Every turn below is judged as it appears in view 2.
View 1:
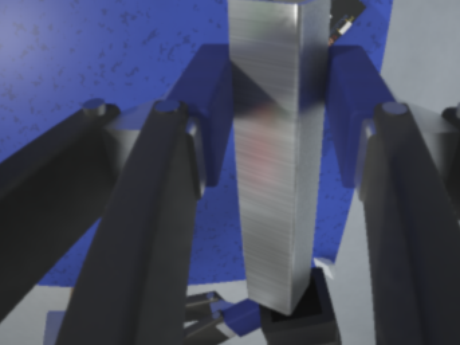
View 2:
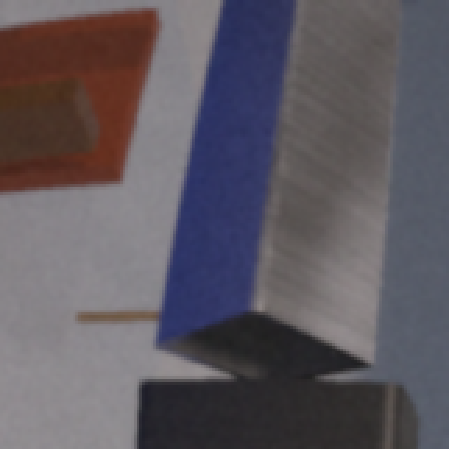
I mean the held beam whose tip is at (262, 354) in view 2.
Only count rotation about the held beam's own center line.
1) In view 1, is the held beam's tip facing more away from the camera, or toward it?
away

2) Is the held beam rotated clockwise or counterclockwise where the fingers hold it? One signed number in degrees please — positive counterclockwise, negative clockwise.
27
